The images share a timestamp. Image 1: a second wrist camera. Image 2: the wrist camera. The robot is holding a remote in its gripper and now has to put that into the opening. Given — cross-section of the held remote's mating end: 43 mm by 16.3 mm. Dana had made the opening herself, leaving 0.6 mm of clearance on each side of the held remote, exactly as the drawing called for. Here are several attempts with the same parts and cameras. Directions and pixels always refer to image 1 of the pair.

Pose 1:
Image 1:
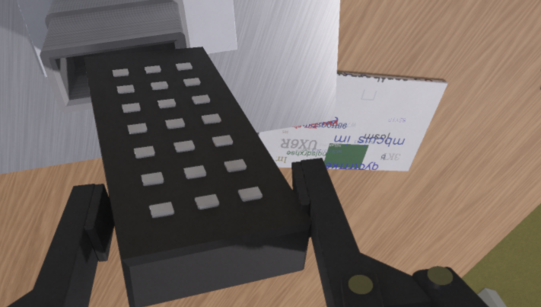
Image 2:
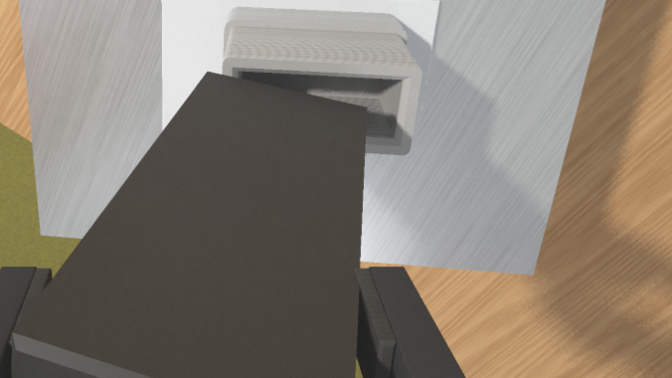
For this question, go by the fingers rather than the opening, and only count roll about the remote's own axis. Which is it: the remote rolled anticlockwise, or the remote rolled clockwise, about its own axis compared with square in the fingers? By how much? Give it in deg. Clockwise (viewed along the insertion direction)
Clockwise, 8 degrees
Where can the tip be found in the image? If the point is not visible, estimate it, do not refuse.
x=146, y=70

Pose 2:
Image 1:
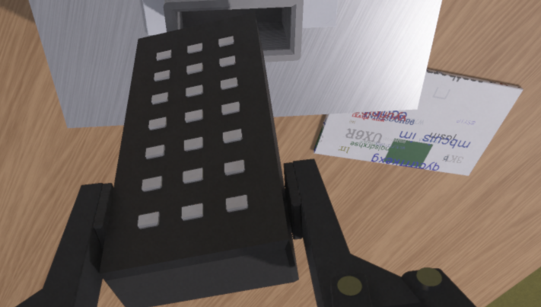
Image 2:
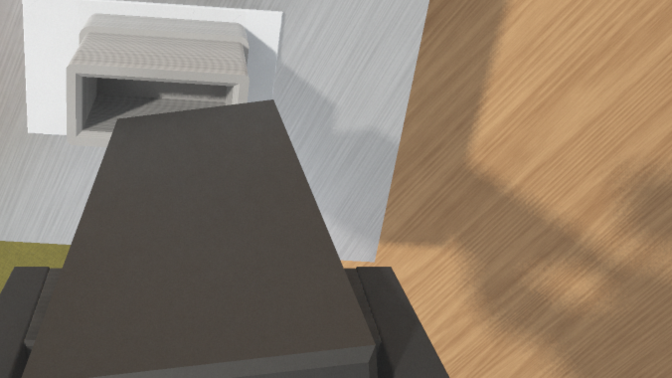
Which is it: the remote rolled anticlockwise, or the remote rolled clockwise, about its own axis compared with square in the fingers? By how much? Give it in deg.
Anticlockwise, 7 degrees
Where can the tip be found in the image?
x=201, y=43
